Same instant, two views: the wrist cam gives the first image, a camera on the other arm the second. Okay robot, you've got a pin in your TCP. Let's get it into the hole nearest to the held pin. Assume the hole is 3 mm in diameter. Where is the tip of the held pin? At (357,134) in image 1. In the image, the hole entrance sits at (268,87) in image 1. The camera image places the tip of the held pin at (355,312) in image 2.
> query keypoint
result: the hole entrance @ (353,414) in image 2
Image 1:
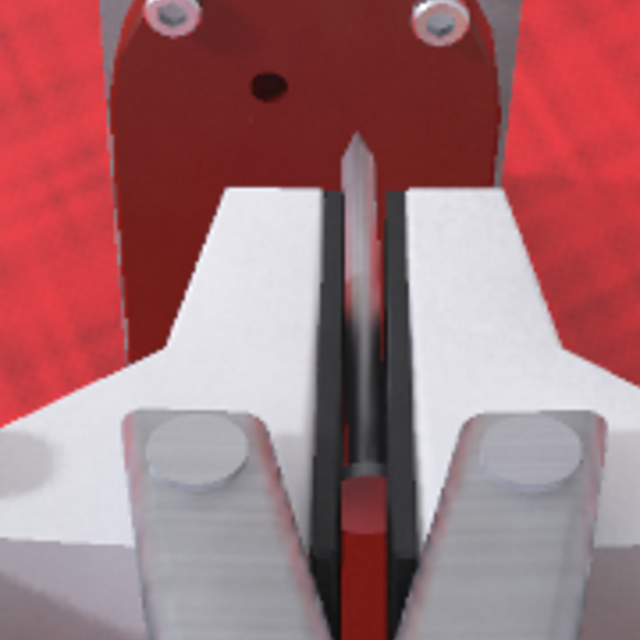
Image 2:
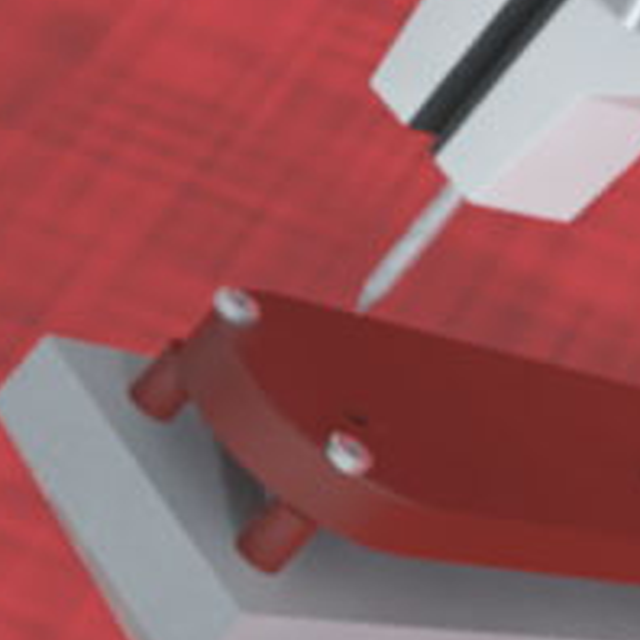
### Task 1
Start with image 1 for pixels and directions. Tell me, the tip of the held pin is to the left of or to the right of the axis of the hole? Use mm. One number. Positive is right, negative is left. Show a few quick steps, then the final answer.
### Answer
Leading end at (357,134), hole at (268,87)
Gap along the axis ≈ 6.6 mm
Pushed straight in, it lands at (357,82)
Its miss has a component of 88.3 px right
Scale that way ≈ 13.0 px/mm
Offset = 88.3 / 13.0 = 6.8 mm
Answer: 6.8

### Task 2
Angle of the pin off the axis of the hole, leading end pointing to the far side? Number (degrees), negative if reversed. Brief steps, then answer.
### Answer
Leading end at (357,134)
30 mm back along its center line: (366,433)
If it were straight, that would be at (356,444)
The difference has a component of 11.1 px to the near side
At about 11.08 px/mm, that's 11.1 / 11.08 = 1.0 mm
Its back end leans asin(1.0 / 30) = 2° that way, so its leading end points to the far side
Answer: 2

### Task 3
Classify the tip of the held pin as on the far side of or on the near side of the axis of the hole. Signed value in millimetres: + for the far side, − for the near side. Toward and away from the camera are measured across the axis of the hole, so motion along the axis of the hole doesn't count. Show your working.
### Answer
Image 1: leading end at (357,134), hole at (268,87)
Image 2: leading end at (355,312), hole at (353,414)
Let g be the gap along the axis, d the offset away from image 1's camera, and s the offset to the right in image 1
s ≈ 6.8 mm
In image 1 it looks 2.9 mm out along the axis: 0.59 g + 0.81 d - 0.04 s = 2.9
In image 2 it looks 7.3 mm out along the axis: 0.94 g + 0.29 d + 0.2 s = 7.3
Solving: g = 6.6 mm, d = -0.9 mm
Answer: -0.9
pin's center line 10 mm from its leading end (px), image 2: (421,233)
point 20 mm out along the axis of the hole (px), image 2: (493,258)
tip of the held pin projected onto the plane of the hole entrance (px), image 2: (310,363)

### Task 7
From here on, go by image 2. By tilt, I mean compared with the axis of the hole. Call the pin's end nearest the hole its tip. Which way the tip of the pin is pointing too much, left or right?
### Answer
It points too much to the right.

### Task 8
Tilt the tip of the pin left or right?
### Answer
Left
